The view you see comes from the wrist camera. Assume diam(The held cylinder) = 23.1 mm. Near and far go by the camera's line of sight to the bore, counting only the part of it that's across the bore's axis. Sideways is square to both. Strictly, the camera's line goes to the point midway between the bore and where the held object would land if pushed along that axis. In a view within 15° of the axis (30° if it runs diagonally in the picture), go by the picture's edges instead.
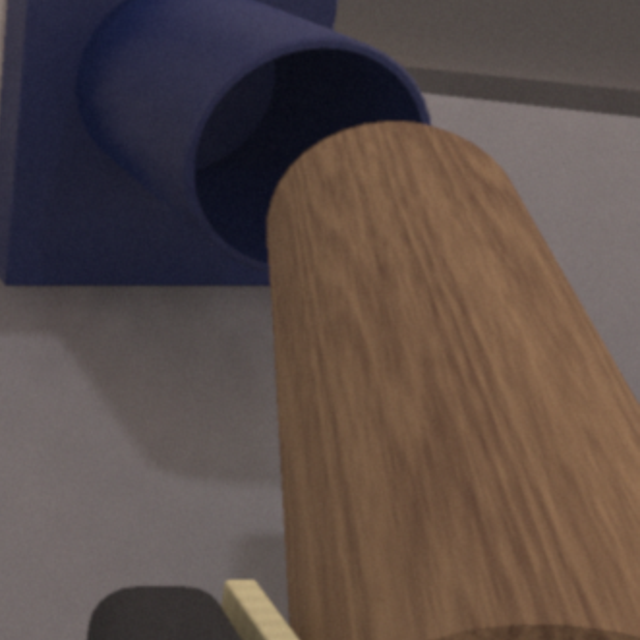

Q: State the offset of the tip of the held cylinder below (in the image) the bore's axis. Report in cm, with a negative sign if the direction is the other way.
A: +0.18

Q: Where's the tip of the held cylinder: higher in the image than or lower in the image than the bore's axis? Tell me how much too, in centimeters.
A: Lower, 0.18 cm

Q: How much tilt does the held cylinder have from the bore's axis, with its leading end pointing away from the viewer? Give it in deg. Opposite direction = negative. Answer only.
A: +19

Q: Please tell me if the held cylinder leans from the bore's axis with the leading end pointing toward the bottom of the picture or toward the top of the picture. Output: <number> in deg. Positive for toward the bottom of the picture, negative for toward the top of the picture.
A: -13

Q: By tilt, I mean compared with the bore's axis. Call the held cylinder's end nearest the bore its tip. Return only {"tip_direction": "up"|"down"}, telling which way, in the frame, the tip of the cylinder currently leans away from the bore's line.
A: {"tip_direction": "up"}

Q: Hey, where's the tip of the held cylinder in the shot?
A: (391, 230)

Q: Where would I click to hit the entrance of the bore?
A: (308, 159)

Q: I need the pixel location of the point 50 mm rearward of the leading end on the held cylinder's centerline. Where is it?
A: (463, 476)

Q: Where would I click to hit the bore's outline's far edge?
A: (398, 214)

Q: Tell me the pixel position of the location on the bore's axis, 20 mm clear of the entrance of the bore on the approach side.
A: (400, 214)

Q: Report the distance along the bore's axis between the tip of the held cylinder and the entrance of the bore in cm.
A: 2.12 cm

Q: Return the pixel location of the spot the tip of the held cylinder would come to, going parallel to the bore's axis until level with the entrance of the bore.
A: (295, 170)

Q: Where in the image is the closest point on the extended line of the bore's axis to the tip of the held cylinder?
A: (406, 218)
